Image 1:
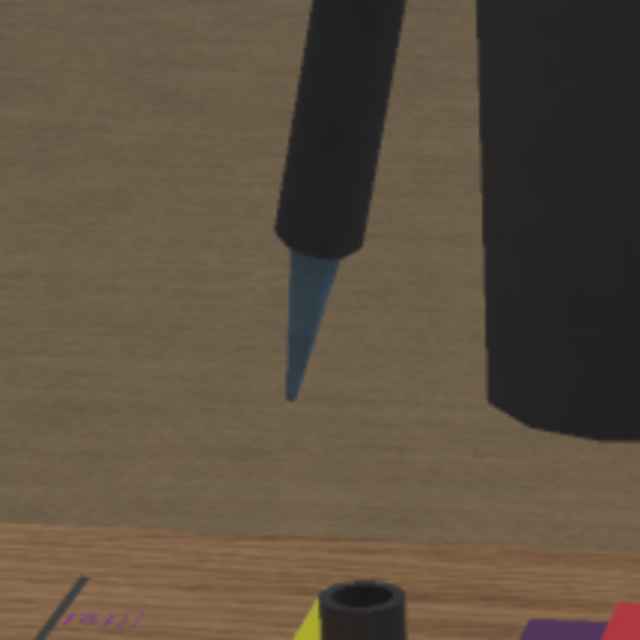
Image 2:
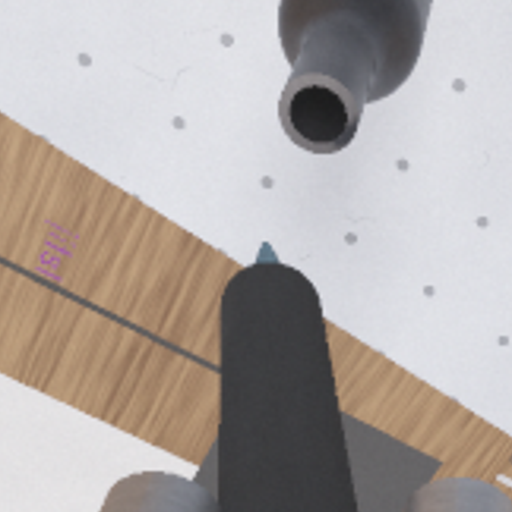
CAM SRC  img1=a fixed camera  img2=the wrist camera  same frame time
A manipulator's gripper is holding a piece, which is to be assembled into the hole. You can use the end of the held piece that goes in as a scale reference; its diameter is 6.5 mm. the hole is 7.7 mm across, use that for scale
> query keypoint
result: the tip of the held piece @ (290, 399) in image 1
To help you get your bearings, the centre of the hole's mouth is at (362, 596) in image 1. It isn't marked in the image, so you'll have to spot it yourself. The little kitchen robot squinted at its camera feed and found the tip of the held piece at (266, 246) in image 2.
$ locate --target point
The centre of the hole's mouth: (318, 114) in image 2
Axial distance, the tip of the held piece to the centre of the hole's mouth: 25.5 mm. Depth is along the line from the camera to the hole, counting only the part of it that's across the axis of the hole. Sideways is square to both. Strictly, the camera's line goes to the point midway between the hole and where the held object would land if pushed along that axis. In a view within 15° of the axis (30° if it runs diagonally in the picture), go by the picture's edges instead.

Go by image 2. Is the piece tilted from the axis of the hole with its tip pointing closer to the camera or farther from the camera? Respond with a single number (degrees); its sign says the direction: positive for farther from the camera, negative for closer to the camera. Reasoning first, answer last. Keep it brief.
Tip at (266, 246)
50 mm back along its center line: (280, 418)
If it were straight, that would be at (175, 485)
The difference has a component of 90.4 px closer to the camera
At about 8.81 px/mm, that's 90.4 / 8.81 = 10.3 mm
Its rear end leans asin(10.3 / 50) = 12° that way, so its tip points farther from the camera
So: +12
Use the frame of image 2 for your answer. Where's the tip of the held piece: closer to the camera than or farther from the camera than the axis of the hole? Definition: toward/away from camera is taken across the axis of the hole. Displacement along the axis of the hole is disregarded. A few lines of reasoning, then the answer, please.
Image 2: tip at (266, 246), hole at (318, 114)
Image 1: tip at (290, 399), hole at (362, 596)
Let g be the gap along the axis, d the offset away from image 2's camera, and s the offset to the right in image 2
s ≈ -0.3 mm
In image 2 it looks 16.7 mm out along the axis: 0.37 g + 0.93 d = 16.7
In image 1 it looks 24.2 mm out along the axis: 0.93 g + 0.04 d - 0.35 s = 24.2
Solving: g = 25.6 mm, d = 7.8 mm
So: farther
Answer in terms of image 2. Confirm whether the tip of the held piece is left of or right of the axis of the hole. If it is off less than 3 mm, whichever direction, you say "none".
none
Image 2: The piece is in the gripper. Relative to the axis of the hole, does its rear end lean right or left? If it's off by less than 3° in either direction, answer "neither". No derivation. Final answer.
right
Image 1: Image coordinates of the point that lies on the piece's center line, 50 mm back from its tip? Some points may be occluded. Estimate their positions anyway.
(355, 20)
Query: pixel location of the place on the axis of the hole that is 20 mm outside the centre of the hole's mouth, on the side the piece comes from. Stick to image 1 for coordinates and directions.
(356, 442)
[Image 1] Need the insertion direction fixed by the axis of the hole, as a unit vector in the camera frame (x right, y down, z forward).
[-0.01, 0.92, 0.40]
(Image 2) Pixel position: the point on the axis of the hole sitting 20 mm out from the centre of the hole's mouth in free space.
(296, 174)
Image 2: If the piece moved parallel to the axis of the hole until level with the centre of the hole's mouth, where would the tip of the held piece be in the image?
(297, 164)
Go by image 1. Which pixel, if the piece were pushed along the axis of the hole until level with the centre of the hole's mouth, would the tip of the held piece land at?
(299, 594)
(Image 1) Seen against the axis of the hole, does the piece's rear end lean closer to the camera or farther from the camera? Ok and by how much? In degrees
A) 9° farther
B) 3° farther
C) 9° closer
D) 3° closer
C
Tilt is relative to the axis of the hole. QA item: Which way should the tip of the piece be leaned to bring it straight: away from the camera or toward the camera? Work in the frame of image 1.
The tip should be leaned 9° toward the camera.
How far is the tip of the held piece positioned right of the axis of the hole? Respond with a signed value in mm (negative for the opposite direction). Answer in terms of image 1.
-7.7
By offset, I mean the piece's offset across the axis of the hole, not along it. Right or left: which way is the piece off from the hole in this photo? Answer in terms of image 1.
It's off to the left.
